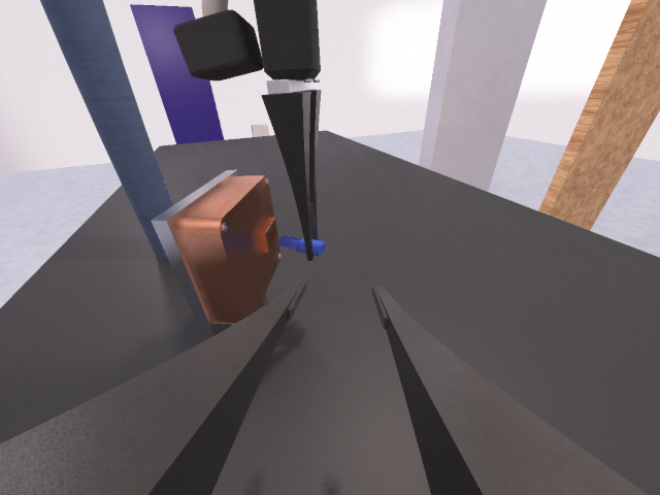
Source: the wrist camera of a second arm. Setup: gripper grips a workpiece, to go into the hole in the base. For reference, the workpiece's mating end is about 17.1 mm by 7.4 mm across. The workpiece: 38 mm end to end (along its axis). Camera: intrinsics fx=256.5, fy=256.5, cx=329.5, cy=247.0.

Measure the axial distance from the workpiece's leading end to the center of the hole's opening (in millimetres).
8.7 mm
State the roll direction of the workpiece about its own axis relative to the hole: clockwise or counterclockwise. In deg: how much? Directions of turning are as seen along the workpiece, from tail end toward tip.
clockwise, 24°
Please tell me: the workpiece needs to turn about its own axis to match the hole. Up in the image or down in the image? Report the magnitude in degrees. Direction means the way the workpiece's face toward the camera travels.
down, 24°
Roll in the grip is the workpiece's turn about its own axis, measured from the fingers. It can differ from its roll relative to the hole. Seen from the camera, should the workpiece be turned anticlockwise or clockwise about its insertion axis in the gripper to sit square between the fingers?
Anticlockwise
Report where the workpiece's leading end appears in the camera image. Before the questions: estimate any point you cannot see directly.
[281, 240]
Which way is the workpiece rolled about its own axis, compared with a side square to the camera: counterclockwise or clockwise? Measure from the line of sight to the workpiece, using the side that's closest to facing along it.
counterclockwise
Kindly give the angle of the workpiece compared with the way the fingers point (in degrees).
98°
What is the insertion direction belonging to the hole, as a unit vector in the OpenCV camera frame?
[-0.99, -0.02, 0.10]
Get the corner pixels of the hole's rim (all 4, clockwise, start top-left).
[274, 225], [275, 233], [270, 243], [268, 235]
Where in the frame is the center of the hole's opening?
[272, 234]
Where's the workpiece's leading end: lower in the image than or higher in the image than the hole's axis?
lower
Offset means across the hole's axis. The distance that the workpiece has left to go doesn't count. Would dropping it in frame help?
No
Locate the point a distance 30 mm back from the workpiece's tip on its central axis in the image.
[313, 247]
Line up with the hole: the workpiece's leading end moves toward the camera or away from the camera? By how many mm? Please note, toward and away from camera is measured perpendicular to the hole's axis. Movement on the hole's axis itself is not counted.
Can't tell exactly from this view: probably between 9.0 mm toward and 4.0 mm away. A closer look or another angle would help.
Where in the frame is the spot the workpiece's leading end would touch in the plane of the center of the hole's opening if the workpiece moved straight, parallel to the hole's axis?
[272, 240]
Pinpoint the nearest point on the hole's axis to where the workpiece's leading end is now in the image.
[282, 234]
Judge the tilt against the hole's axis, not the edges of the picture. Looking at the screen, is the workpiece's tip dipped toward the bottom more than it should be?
No
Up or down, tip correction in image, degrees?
Down 10°
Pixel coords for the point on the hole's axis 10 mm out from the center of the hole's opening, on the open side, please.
[283, 234]
